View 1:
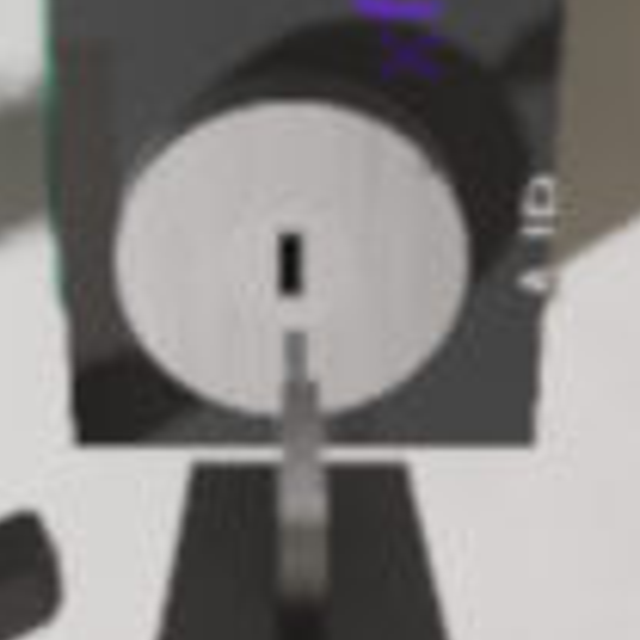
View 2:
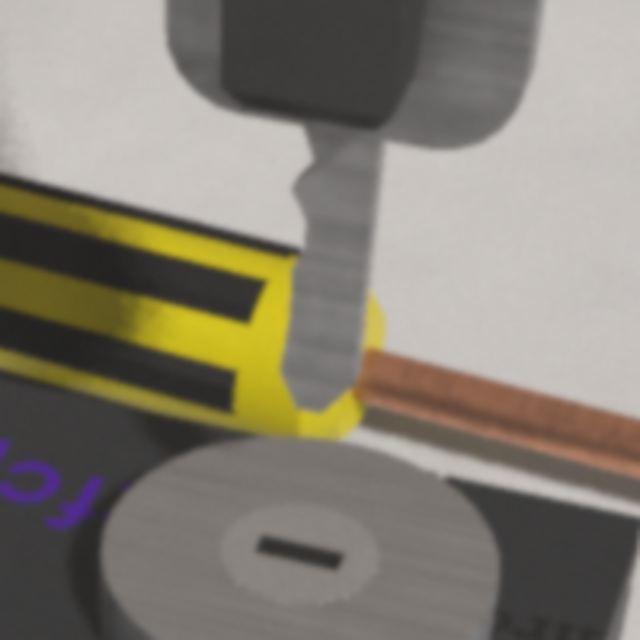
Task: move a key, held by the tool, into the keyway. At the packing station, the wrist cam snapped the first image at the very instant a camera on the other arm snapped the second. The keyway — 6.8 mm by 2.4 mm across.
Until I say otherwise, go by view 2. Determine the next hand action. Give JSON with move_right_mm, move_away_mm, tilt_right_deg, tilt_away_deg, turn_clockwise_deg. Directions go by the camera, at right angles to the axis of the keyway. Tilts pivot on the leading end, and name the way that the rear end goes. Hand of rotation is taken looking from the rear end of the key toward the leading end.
{"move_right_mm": 0.0, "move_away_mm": -0.2, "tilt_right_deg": 0, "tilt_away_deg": 0, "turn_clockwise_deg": 0}
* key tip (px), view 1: [295, 340]
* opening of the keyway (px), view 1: [291, 264]
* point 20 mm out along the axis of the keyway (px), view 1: [294, 378]
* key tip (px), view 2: [312, 404]
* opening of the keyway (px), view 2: [299, 553]
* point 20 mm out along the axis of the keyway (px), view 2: [318, 334]
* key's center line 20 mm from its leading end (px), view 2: [335, 161]
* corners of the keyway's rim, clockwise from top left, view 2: [262, 534], [346, 553], [337, 572], [252, 552]
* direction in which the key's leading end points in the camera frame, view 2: [0.01, 0.72, 0.69]
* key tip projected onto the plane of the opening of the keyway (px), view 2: [299, 551]
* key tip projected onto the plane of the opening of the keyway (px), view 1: [293, 264]
